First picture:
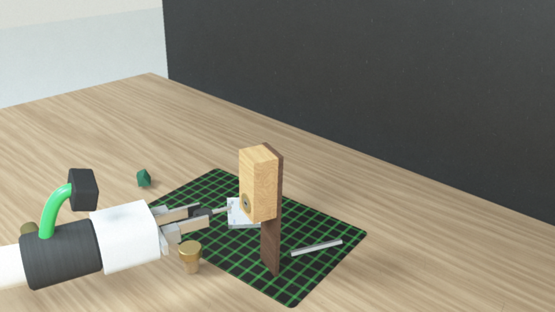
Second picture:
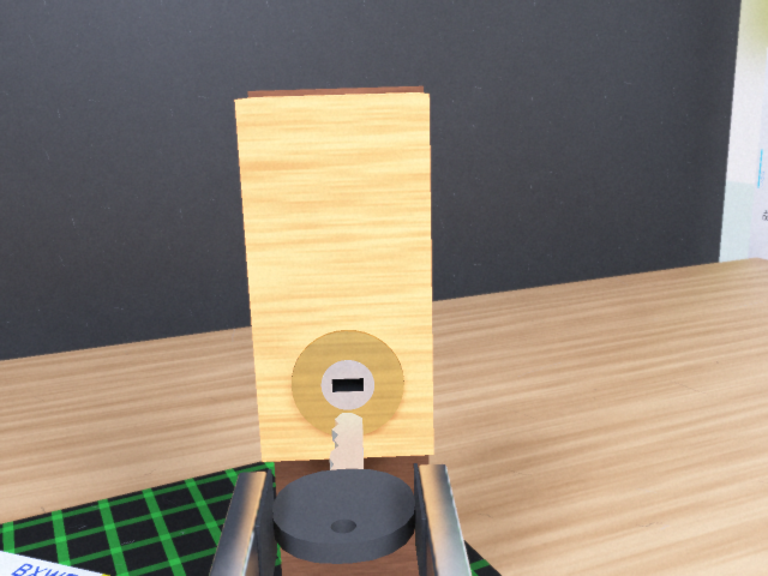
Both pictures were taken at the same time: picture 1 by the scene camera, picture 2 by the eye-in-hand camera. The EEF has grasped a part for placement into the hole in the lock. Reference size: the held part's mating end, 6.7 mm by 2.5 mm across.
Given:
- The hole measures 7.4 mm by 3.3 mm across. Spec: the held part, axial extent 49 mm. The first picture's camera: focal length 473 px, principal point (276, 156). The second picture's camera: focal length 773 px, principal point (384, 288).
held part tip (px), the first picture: (231, 206)
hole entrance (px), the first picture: (245, 203)
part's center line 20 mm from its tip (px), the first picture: (216, 210)
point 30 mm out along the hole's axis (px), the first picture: (223, 209)
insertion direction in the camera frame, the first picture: [0.88, -0.20, 0.44]
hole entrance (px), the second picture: (347, 385)
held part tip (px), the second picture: (346, 418)
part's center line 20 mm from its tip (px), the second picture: (345, 462)
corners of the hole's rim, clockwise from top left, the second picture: (331, 379), (363, 378), (363, 390), (332, 392)
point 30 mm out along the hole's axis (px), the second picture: (346, 441)
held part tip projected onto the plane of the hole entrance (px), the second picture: (347, 383)
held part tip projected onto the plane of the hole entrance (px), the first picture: (245, 203)
